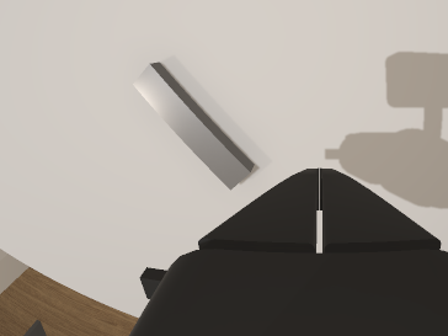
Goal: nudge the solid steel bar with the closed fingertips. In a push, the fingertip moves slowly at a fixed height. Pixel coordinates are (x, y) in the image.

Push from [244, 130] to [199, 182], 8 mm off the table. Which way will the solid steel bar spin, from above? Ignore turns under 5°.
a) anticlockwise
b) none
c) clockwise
c
